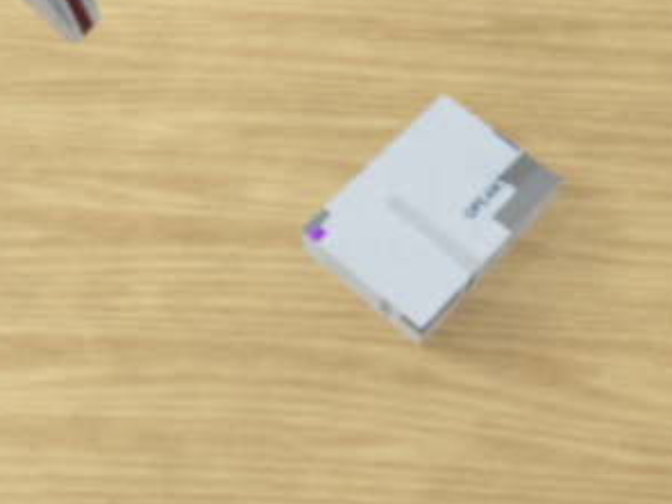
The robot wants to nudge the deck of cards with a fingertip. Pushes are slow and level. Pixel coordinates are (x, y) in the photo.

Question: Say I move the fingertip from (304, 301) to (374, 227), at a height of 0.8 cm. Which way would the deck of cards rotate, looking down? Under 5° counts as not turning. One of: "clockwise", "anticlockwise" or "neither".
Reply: clockwise
